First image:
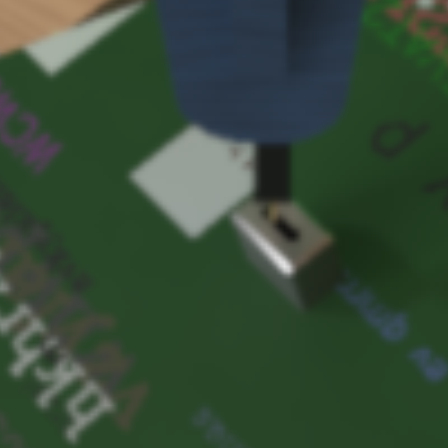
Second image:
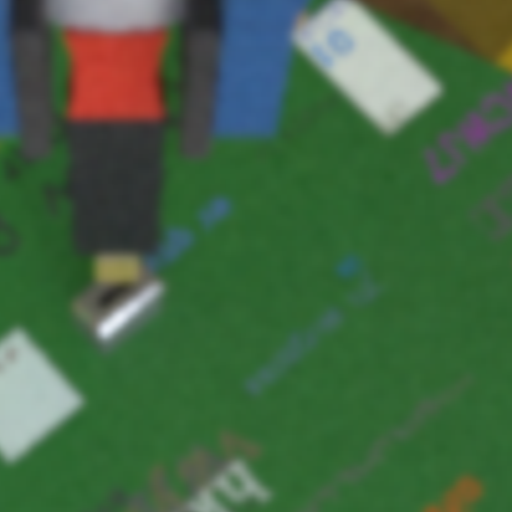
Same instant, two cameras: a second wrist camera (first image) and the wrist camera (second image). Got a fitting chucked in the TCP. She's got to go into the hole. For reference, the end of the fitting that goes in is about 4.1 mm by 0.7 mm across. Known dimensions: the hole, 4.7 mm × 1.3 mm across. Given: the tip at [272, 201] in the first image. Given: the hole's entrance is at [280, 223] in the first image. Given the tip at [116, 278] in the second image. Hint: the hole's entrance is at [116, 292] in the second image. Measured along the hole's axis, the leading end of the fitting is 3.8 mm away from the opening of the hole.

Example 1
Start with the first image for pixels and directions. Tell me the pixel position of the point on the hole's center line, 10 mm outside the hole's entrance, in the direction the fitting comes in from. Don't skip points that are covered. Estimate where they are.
[257, 159]
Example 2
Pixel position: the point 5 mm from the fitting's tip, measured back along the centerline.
[272, 169]
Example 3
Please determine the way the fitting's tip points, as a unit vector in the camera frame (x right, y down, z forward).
[0.00, 0.42, 0.91]
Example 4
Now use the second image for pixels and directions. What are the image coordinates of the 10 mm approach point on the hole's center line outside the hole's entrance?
[113, 257]
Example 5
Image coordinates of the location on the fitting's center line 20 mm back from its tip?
[116, 158]
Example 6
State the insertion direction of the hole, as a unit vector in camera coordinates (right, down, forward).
[0.02, 0.24, 0.97]
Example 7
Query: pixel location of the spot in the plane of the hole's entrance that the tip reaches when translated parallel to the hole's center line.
[117, 291]
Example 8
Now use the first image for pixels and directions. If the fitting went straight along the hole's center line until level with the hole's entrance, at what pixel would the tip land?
[281, 225]
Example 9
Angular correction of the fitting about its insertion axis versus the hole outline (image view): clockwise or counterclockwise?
counterclockwise
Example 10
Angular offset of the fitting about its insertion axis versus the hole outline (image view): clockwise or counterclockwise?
clockwise
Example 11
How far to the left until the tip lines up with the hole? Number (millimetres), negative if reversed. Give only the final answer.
0
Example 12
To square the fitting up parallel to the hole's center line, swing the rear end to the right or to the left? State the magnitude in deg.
10° left
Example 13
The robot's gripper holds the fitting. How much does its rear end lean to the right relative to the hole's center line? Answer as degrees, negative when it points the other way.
+10
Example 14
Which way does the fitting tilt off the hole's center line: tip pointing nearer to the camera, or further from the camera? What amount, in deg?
5° further
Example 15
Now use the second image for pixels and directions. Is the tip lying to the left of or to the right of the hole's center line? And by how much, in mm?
0 mm
